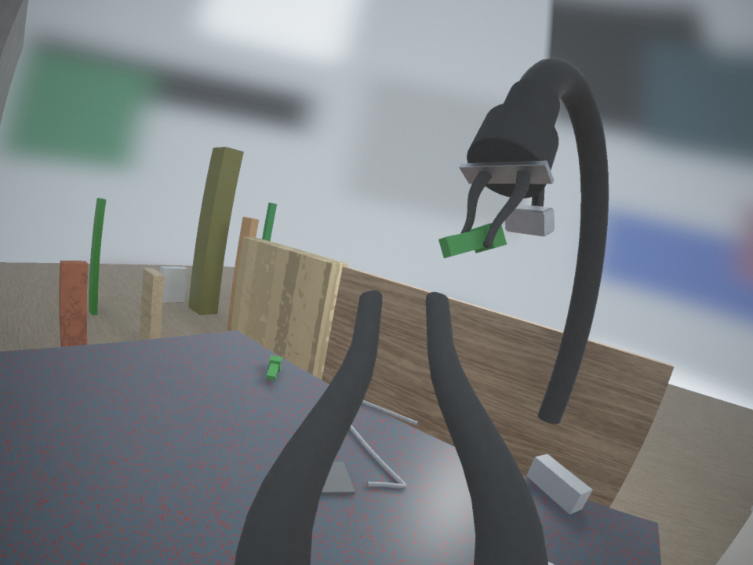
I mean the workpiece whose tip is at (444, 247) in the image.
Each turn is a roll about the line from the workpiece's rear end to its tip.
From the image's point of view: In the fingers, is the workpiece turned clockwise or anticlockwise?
Anticlockwise
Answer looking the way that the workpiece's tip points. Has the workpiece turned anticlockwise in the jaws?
No
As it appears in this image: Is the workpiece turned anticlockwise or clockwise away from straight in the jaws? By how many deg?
19° anticlockwise
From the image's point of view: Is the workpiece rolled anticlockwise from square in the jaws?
Yes
